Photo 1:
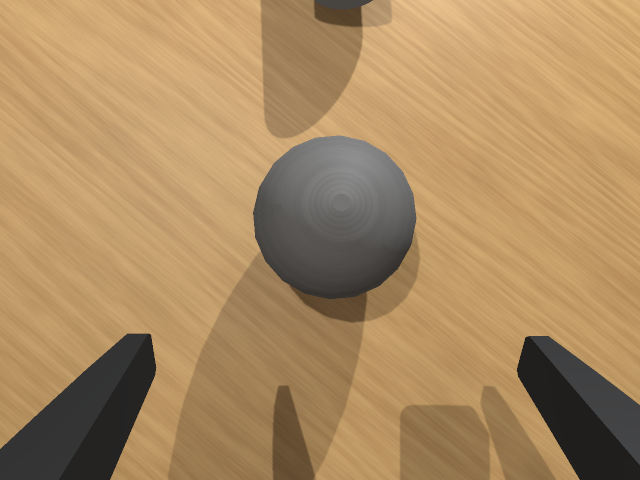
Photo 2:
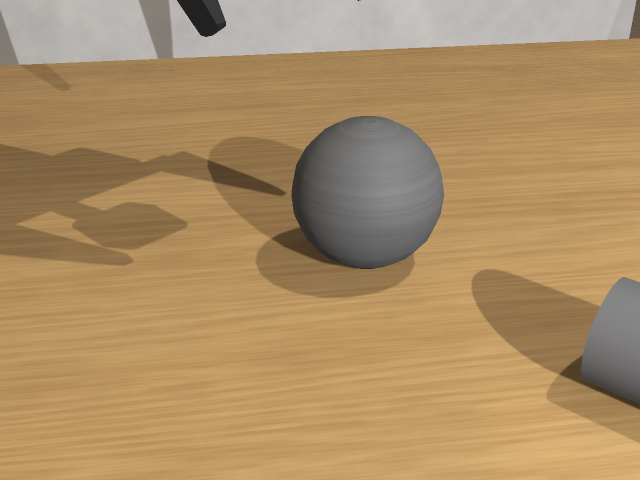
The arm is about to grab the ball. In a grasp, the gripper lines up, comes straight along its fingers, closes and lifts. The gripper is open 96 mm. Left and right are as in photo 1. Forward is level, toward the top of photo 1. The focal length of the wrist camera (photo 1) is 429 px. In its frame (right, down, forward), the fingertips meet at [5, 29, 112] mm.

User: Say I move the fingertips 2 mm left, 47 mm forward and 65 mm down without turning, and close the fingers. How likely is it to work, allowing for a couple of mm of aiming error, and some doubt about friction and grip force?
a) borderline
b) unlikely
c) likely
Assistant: a

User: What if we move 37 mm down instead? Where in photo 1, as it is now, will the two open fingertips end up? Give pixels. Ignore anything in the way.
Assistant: [191, 333] and [467, 335]

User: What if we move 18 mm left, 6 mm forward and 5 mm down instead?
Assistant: [91, 326] and [446, 329]
